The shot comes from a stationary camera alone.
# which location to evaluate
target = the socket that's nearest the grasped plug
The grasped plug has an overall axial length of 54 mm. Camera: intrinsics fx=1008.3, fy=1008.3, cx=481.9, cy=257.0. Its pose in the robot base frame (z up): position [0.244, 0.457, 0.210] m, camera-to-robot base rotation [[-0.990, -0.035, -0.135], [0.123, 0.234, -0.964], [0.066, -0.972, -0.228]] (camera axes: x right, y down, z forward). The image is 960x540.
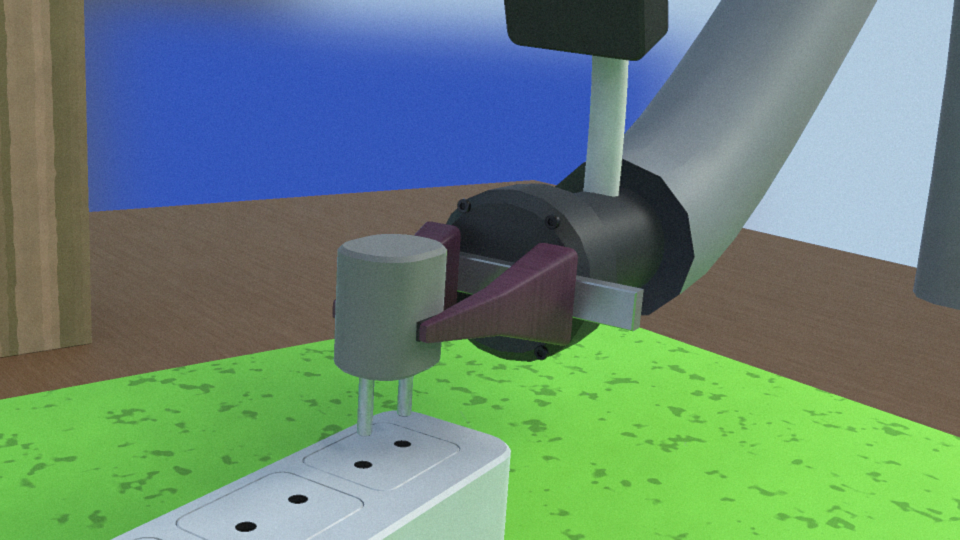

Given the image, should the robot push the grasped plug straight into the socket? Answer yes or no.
Yes. It's lined up and straight, so push it straight in.

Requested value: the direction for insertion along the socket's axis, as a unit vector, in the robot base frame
[0.00, 0.00, -1.00]

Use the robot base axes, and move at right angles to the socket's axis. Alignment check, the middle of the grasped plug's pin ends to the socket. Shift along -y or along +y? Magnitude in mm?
0 mm

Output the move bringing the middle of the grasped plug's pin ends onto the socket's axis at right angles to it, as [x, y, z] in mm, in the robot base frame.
[0.0, 0.0, 0.0]

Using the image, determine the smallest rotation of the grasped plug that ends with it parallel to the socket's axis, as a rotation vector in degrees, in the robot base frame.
[0, 0, 0]

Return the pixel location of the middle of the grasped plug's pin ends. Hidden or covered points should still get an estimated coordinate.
(384, 424)

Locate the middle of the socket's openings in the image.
(383, 454)

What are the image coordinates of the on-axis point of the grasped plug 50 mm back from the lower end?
(392, 257)

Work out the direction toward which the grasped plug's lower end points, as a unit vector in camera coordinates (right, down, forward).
[-0.07, 0.97, 0.23]

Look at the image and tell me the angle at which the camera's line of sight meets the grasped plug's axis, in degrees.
67 degrees

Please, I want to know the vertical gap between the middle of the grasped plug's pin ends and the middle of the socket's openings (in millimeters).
9 mm

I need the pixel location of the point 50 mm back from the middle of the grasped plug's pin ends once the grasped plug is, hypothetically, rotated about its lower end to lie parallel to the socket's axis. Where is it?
(392, 257)

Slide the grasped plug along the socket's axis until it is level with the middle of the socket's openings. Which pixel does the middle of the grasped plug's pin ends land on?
(383, 454)

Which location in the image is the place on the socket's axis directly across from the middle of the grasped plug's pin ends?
(384, 424)
